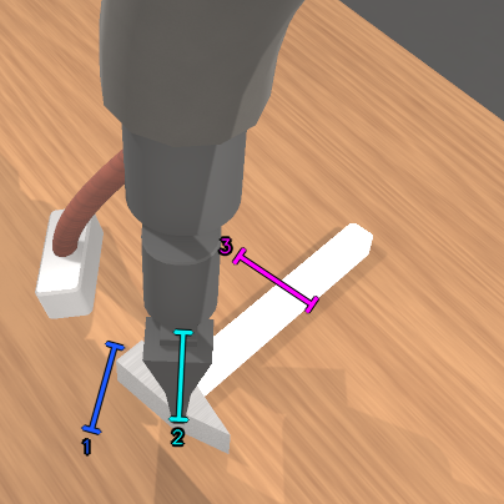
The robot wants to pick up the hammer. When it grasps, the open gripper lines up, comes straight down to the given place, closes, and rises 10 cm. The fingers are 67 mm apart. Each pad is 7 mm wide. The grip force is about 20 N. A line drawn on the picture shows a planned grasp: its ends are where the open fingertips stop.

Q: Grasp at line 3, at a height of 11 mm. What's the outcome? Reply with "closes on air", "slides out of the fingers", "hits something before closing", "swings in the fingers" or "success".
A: swings in the fingers
